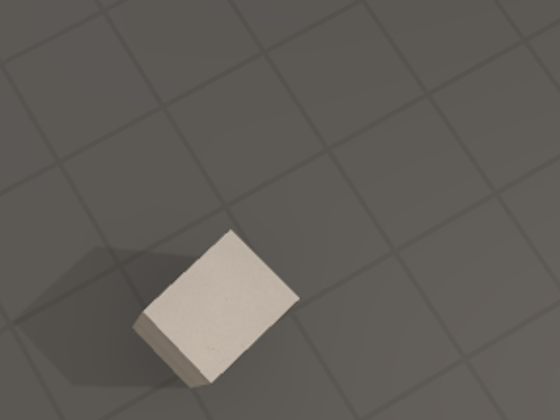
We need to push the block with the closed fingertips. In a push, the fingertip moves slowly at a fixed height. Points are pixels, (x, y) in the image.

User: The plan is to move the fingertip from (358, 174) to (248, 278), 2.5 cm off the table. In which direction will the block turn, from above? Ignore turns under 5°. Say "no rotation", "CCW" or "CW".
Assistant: no rotation
